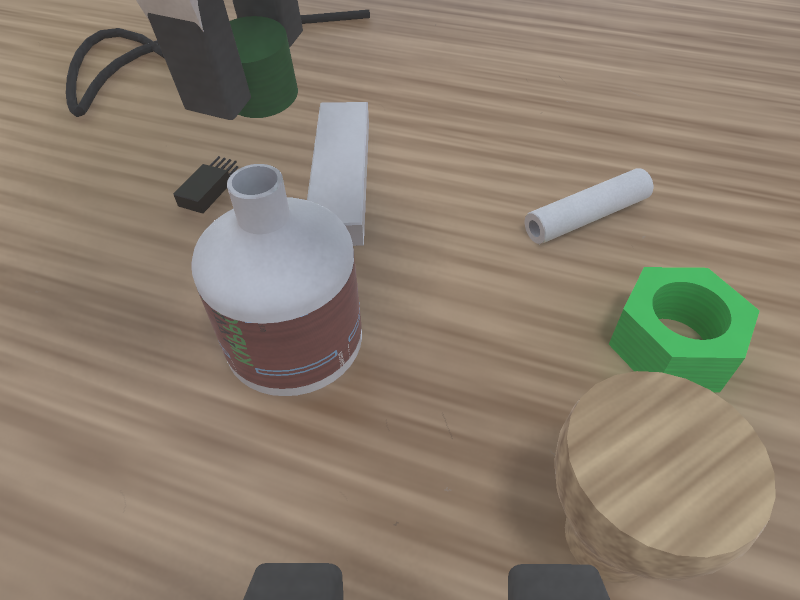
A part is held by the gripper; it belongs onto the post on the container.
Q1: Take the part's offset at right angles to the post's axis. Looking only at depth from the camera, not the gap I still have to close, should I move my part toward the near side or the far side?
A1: Toward the near side.

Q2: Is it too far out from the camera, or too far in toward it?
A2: Too far out from the camera, 16 mm.

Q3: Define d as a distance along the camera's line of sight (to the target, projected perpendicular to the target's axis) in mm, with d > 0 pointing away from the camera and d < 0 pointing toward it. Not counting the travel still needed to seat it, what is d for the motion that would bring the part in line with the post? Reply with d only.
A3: -16

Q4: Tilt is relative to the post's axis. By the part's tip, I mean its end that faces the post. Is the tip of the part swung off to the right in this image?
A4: Yes.

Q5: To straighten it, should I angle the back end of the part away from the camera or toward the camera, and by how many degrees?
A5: Away from the camera, 6 degrees

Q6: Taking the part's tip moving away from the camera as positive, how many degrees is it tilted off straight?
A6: 6°

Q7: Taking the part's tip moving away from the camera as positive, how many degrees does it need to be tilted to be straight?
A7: -6°

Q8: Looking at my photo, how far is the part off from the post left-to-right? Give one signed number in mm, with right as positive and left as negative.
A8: +6 mm
